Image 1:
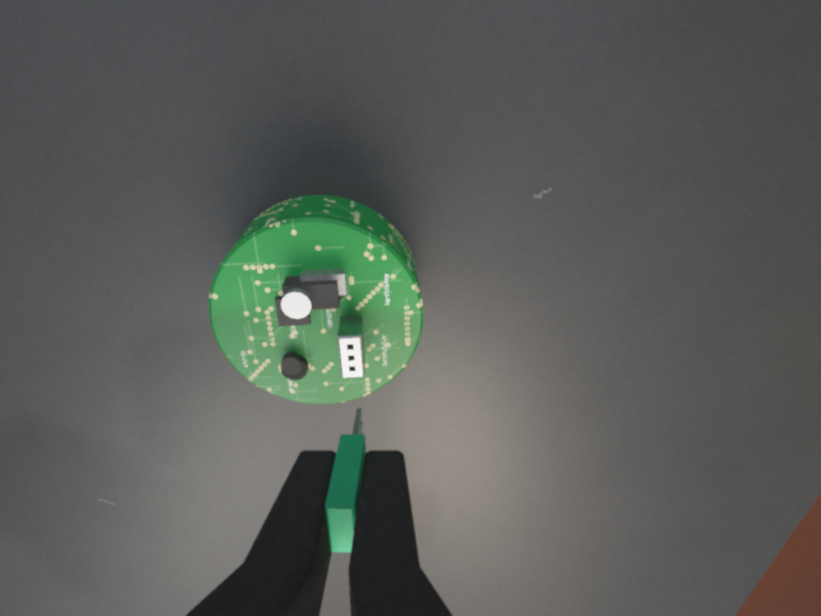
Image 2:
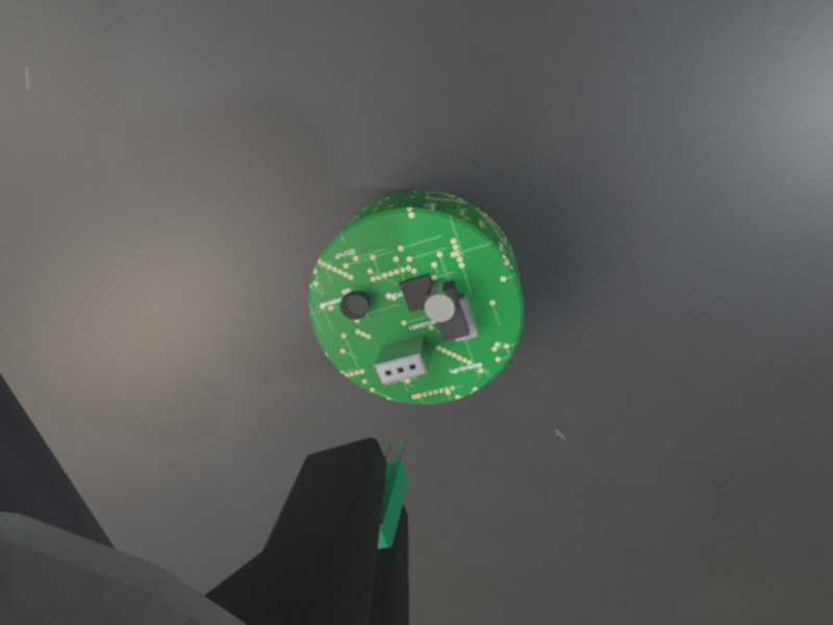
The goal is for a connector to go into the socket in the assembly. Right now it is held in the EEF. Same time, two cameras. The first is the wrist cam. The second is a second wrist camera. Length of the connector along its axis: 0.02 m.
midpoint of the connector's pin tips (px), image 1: (360, 422)
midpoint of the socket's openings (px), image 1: (351, 358)
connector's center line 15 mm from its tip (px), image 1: (347, 496)
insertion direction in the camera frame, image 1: [-0.06, -0.46, 0.89]
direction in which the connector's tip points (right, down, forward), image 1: [0.02, -0.47, 0.88]
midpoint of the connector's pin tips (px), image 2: (388, 445)
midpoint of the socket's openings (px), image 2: (400, 370)
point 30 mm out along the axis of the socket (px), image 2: (367, 482)
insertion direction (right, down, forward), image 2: [0.12, -0.42, 0.90]
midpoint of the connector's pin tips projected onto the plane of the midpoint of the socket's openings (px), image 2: (405, 379)
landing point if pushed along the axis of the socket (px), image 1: (362, 356)
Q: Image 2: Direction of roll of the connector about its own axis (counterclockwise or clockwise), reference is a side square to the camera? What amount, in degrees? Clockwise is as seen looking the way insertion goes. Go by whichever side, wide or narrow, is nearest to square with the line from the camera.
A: 35.5° counterclockwise
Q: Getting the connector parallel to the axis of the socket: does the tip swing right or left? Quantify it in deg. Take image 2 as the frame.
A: 2.9° left
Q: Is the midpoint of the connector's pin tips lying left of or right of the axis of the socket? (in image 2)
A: right
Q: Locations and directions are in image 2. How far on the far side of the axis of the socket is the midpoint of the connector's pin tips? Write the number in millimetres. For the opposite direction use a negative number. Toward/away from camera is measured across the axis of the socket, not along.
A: +1.8
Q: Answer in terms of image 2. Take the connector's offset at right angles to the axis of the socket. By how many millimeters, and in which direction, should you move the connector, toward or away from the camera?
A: 1.8 mm toward the camera
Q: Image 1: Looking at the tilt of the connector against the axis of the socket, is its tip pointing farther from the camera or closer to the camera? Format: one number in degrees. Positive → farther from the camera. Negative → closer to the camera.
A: -0.7
